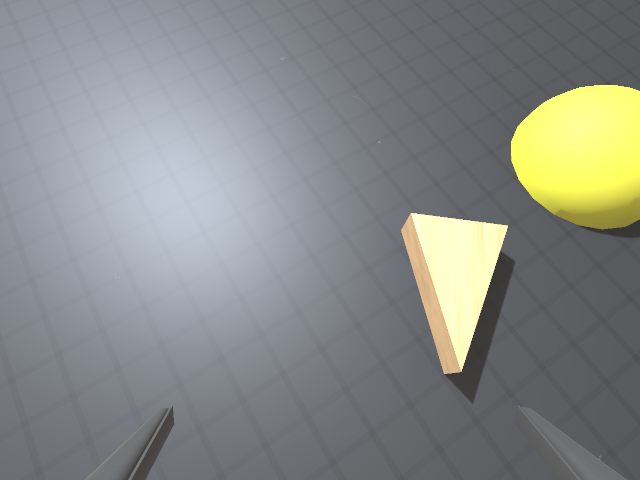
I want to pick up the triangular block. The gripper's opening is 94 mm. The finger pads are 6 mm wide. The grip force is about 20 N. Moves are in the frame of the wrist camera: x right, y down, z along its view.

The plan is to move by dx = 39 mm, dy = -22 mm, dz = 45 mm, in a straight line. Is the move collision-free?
Yes

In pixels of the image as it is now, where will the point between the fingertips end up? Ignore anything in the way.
[435, 304]

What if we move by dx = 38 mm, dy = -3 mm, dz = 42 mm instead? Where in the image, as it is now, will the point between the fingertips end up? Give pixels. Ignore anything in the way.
[435, 356]

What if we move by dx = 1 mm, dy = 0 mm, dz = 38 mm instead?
[341, 366]
